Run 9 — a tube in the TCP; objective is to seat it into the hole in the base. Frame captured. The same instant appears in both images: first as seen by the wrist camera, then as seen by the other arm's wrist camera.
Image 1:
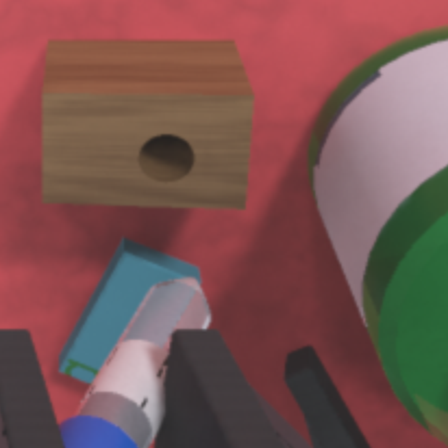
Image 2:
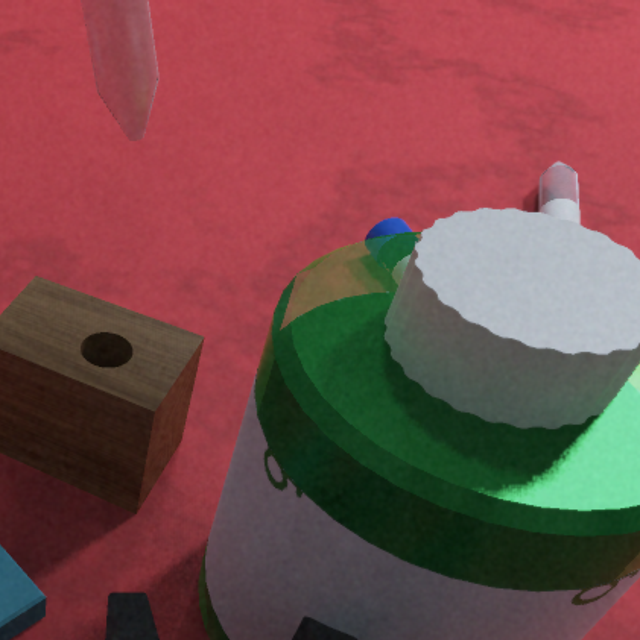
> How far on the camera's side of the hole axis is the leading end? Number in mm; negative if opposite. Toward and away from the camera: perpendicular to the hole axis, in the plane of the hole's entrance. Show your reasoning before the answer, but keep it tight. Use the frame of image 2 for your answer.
Image 2: leading end at [136, 138], hole at [106, 349]
Image 1: leading end at [190, 284], hole at [166, 158]
Let g be the gap along the axis, d the offset away from image 2's camera, and s the offset to the right in image 2
s ≈ 0.8 mm
In image 2 it looks 32.2 mm out along the axis: 0.74 g + 0.67 d = 32.2
In image 1 it looks 18.9 mm out along the axis: 0.43 g - 0.88 d - 0.19 s = 18.9
Solving: g = 43.8 mm, d = -0.3 mm
Answer: 0.3

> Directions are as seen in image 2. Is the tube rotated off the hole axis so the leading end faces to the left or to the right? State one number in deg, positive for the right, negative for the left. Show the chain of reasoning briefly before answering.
Leading end at [136, 138]
10 mm back along its center line: [125, 71]
If it were straight, that would be at [144, 74]
The difference has a component of 18.6 px to the left
At about 7.01 px/mm, that's 18.6 / 7.01 = 2.7 mm
Its tail end leans asin(2.7 / 10) = 16° that way, so its leading end points to the right
Answer: 16

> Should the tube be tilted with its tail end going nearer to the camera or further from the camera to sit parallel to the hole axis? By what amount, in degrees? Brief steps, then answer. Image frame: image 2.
If it were straight, the tube would be seen about 61° from end-on
It's seen about 71° from end-on
Its tail end leans 71 - 61 = 10° further from the camera, so its leading end points nearer to the camera
Answer: 10° nearer
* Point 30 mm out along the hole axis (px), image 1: [178, 237]
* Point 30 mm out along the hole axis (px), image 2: [122, 214]
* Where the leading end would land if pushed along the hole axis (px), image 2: [110, 351]
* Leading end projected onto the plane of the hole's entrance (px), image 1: [171, 158]
